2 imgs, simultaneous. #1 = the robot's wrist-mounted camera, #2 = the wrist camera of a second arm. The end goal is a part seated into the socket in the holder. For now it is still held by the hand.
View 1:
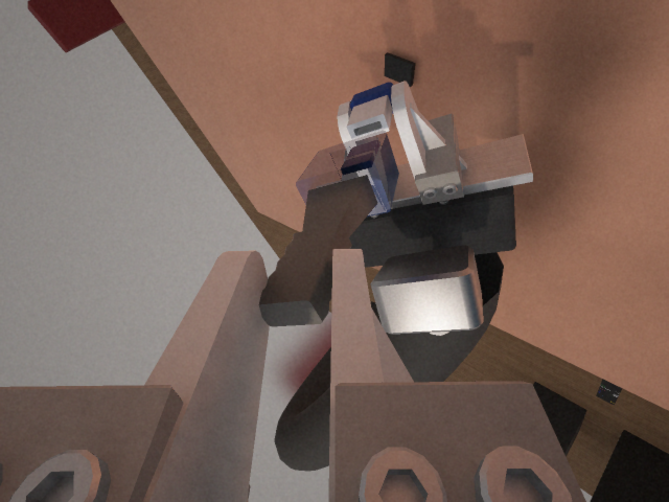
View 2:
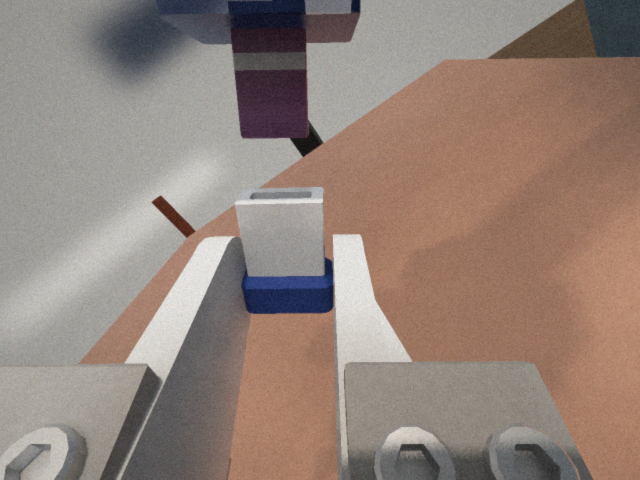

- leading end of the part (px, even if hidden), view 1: (365, 146)
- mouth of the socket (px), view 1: (367, 128)
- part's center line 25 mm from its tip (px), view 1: (349, 181)
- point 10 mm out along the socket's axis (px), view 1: (363, 143)
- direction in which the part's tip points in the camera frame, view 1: [0.25, -0.63, 0.73]
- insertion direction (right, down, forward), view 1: [0.20, -0.75, 0.63]
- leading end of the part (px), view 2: (275, 137)
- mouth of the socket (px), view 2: (281, 195)
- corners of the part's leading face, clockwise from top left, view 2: (242, 138), (245, 137), (307, 137), (306, 137)
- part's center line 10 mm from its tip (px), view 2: (270, 61)
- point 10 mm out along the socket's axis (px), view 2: (274, 134)
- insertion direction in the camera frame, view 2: [0.03, 0.86, 0.52]
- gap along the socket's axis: 9.7 mm
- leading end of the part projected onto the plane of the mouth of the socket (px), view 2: (281, 198)
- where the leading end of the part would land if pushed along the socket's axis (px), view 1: (369, 131)
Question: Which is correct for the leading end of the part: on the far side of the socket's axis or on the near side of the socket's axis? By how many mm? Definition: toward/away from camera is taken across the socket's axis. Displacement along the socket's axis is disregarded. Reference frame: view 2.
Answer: 1.4 mm to the near side
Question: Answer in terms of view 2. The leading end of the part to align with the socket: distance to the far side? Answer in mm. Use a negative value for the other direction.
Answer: 1.4
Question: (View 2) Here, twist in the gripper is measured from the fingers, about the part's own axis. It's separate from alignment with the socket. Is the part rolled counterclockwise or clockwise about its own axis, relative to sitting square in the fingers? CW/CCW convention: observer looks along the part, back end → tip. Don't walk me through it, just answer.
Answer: counterclockwise
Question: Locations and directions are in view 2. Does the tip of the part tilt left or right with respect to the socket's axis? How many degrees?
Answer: 2° left
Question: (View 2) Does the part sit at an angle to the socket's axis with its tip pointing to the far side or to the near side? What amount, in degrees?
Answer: 9° to the near side
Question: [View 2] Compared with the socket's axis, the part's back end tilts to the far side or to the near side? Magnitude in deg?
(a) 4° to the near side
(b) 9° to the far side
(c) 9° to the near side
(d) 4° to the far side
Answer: b
